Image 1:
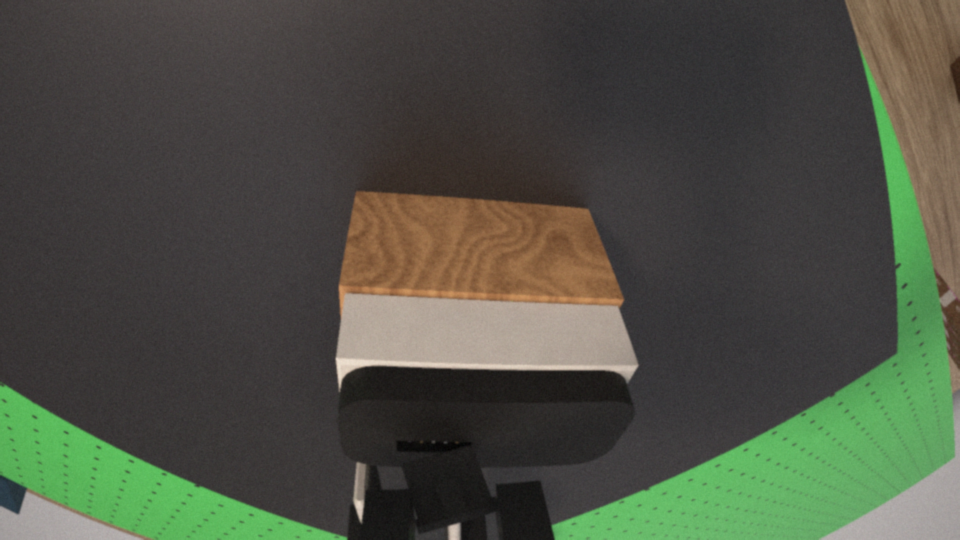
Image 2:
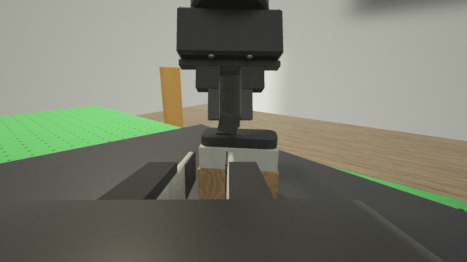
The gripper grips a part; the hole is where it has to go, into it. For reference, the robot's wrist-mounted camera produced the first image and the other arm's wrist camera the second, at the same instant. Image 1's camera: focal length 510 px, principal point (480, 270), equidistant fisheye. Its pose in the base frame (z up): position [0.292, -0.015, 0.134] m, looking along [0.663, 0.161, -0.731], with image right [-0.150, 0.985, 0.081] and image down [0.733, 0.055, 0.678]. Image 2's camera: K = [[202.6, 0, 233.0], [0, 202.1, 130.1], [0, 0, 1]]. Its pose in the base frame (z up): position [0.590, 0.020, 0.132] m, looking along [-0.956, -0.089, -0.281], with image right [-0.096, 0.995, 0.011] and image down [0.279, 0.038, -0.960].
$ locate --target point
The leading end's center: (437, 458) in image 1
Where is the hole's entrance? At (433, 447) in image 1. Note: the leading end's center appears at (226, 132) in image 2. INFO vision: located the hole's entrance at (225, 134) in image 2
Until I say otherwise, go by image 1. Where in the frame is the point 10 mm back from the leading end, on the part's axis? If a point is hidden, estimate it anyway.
(448, 493)

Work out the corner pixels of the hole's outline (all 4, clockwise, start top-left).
(396, 440), (472, 442), (468, 452), (396, 451)

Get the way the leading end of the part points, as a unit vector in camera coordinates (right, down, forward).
[-0.32, -0.67, 0.67]

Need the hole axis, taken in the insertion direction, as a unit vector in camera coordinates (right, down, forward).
[-0.08, -0.68, 0.73]

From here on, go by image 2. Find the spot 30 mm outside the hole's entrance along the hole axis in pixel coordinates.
(225, 102)

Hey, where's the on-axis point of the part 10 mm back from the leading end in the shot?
(229, 122)

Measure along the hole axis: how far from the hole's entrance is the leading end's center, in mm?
2.4 mm

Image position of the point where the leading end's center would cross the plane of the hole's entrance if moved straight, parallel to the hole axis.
(226, 134)

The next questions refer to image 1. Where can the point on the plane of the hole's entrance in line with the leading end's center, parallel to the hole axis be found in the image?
(436, 450)

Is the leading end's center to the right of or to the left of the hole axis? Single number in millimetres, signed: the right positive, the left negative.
+0.7

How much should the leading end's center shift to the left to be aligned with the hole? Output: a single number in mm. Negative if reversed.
+0.7

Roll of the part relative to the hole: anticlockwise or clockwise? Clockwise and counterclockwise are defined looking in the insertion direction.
Anticlockwise

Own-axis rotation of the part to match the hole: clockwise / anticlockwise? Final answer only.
Clockwise

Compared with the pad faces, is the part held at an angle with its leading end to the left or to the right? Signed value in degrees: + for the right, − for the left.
-14.2

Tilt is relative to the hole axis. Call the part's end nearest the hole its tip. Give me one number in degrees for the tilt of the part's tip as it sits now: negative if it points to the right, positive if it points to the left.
+14.3°

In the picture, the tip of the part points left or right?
left

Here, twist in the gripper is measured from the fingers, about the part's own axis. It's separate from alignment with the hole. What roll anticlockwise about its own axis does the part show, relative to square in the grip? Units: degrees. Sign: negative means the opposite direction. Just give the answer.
-0.2

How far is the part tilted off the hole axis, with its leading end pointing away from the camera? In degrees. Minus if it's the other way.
-1.2

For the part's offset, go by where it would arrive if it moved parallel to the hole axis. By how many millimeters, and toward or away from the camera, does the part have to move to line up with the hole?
1.7 mm toward the camera.

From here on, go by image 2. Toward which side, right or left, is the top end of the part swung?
right

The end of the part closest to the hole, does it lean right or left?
It leans left.
